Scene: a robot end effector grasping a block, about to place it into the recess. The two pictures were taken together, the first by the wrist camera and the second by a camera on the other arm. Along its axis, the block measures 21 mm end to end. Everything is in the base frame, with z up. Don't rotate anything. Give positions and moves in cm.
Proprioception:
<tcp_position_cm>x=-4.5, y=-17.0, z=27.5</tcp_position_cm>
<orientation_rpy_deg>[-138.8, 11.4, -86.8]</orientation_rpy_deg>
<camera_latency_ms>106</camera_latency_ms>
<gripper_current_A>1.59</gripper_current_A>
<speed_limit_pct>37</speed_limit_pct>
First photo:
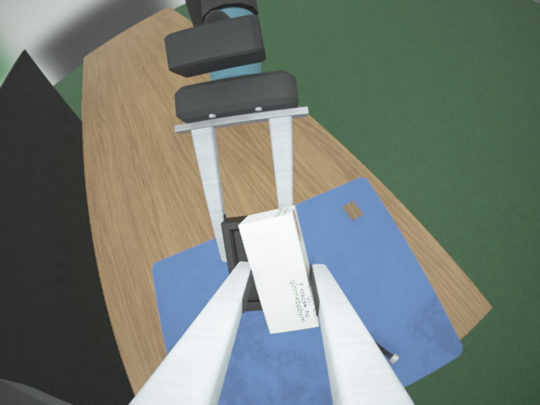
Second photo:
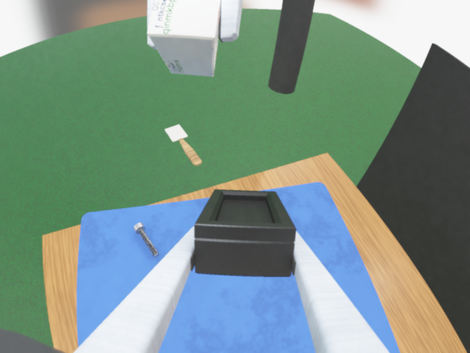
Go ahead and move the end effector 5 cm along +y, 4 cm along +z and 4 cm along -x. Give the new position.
x=-8.5, y=-12.0, z=31.5
